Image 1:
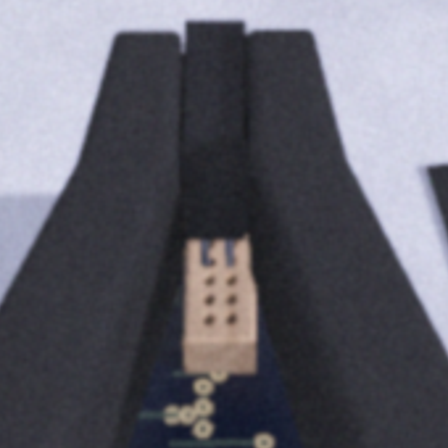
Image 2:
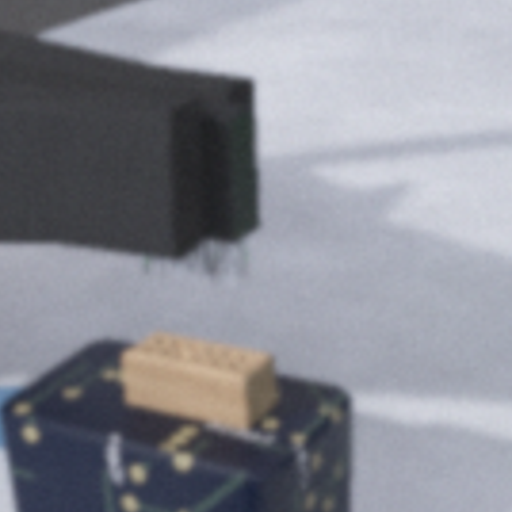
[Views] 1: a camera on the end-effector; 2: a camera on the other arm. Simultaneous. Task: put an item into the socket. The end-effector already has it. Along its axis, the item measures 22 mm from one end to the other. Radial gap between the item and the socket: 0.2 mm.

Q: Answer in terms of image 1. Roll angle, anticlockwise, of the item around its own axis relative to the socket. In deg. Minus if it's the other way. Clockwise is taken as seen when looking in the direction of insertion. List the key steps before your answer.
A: Across its leading end, its midline runs from [201, 214] to [234, 214]
Matched to the socket, that would run from [201, 214] to [234, 214]
So it's rolled about 0°
Final answer: 0
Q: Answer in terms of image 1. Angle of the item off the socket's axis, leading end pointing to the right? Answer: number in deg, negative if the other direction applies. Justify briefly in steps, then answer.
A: Leading end at [217, 214]
20 mm back along its center line: [214, 88]
If it were straight, that would be at [214, 88]
The difference has a component of 0.0 px to the right
At about 10.41 px/mm, that's 0.0 / 10.41 = 0.0 mm
Its back end leans asin(0.0 / 20) = 0° that way
Final answer: 0
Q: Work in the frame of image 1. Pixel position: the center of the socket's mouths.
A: [220, 270]
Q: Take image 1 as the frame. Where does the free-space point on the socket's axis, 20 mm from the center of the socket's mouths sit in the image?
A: [217, 159]
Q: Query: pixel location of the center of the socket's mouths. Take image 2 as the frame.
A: [197, 353]
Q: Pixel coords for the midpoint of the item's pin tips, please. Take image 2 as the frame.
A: [193, 275]
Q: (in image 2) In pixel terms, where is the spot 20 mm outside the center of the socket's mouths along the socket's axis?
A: [188, 204]
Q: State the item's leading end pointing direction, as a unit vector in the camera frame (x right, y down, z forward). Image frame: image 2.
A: [0.04, 0.86, 0.50]
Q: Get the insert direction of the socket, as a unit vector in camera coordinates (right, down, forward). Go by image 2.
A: [0.04, 0.86, 0.50]
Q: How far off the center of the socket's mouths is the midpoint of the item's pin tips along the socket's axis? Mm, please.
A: 10.7 mm
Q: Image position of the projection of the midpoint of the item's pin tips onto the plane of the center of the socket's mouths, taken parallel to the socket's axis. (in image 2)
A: [198, 352]
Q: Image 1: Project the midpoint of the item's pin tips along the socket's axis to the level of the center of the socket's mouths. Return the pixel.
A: [219, 270]
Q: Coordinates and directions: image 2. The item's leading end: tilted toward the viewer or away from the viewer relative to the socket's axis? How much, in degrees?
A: 0 degrees
